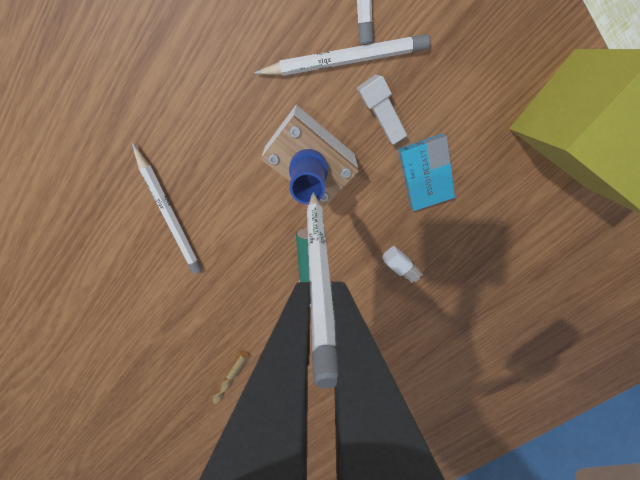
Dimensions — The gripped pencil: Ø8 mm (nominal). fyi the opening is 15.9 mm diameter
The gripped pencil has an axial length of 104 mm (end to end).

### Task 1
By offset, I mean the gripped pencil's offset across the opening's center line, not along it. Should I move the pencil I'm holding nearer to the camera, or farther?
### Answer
I should move it nearer.
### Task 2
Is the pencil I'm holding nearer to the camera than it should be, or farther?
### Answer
It's farther than it should be.
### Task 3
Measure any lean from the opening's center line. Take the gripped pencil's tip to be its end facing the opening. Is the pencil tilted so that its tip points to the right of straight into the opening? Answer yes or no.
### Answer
no
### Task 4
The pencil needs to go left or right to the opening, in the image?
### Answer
Left
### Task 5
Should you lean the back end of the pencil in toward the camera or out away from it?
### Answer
toward
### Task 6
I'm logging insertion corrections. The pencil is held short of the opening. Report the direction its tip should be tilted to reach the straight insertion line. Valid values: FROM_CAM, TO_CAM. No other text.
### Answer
FROM_CAM
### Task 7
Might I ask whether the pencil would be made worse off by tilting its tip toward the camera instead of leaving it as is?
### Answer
Yes
